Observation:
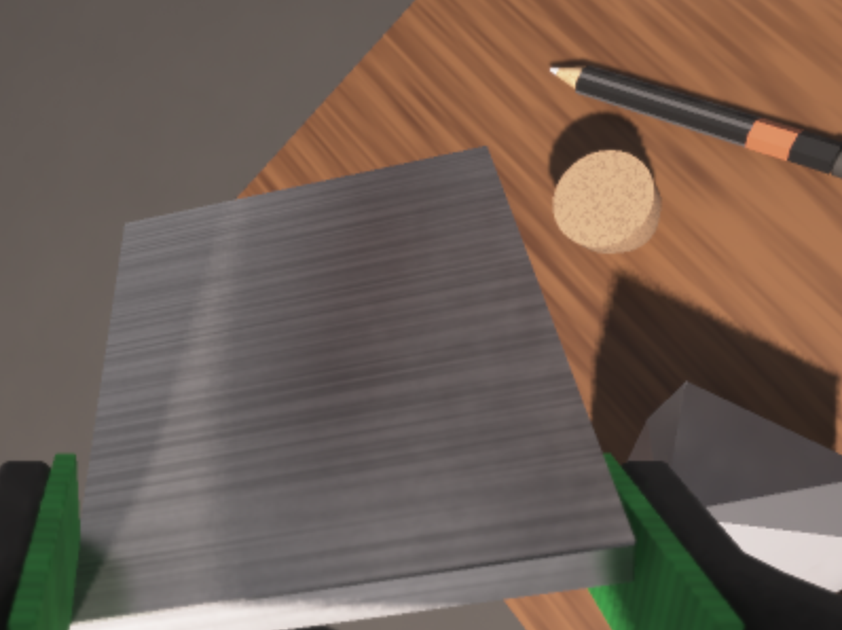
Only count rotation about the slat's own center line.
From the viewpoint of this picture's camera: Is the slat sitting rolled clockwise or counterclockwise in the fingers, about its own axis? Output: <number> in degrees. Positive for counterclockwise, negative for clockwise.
14.5
